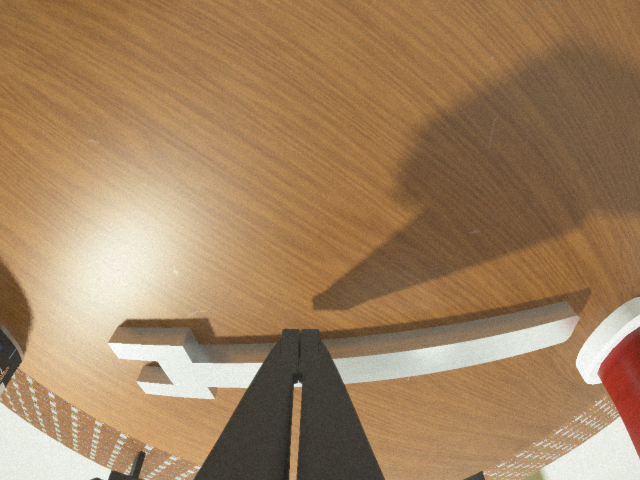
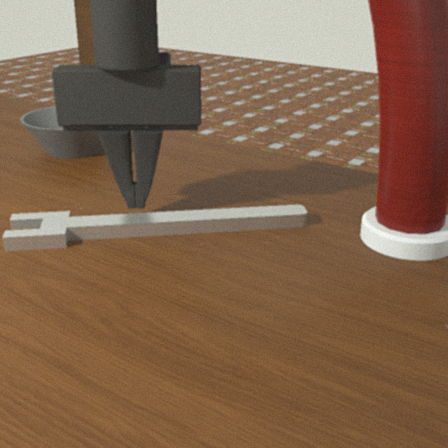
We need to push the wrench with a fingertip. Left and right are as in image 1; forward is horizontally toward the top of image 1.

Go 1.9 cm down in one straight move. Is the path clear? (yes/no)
no
